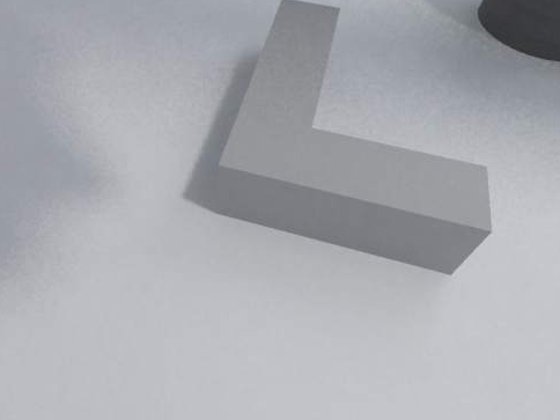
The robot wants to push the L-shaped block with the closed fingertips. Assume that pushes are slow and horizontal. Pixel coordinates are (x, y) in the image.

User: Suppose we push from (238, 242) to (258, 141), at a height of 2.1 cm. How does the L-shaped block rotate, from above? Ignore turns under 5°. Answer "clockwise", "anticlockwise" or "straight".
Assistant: clockwise
